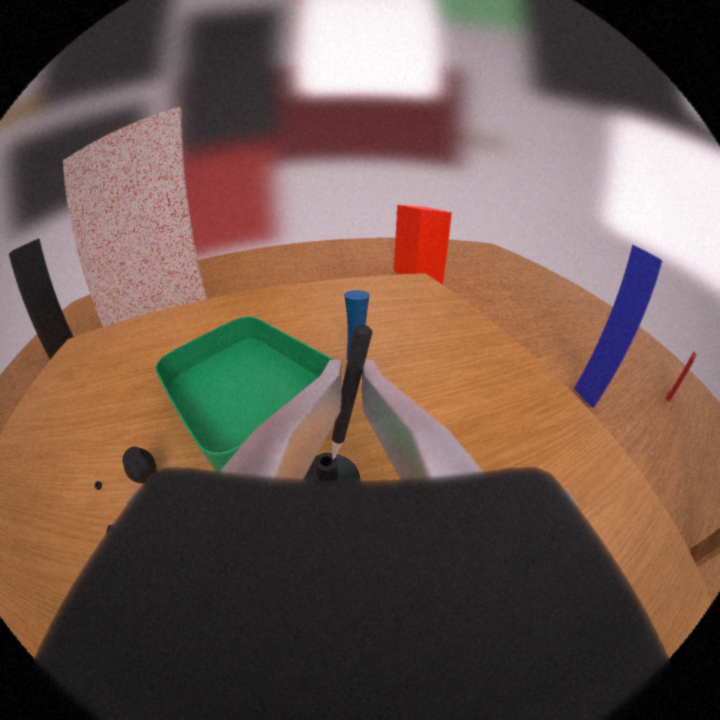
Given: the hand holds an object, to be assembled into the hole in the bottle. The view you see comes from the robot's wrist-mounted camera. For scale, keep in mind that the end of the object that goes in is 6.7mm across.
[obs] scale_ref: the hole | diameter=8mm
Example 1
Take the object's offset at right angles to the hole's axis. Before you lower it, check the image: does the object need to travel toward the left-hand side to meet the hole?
Yes
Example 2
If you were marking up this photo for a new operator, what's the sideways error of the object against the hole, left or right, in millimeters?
Right, 5 mm
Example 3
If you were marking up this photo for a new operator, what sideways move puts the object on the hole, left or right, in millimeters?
Left, 5 mm
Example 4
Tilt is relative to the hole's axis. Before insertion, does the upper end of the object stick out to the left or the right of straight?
right
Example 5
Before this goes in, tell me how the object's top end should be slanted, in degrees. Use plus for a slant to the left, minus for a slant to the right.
+10°
